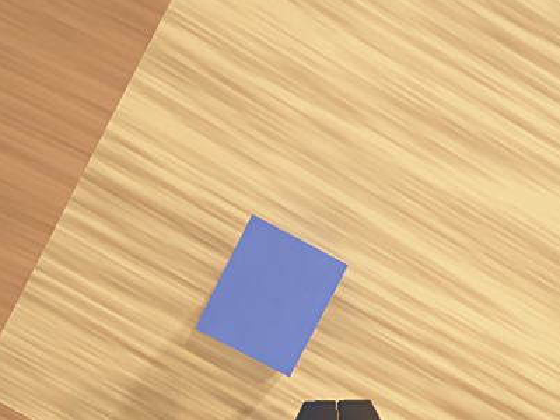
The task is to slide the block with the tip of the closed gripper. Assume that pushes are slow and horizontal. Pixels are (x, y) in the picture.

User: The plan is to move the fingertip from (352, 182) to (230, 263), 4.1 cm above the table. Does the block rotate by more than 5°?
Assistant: Yes

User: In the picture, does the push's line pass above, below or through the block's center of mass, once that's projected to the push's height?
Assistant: Above it

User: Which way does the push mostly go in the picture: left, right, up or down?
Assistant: left
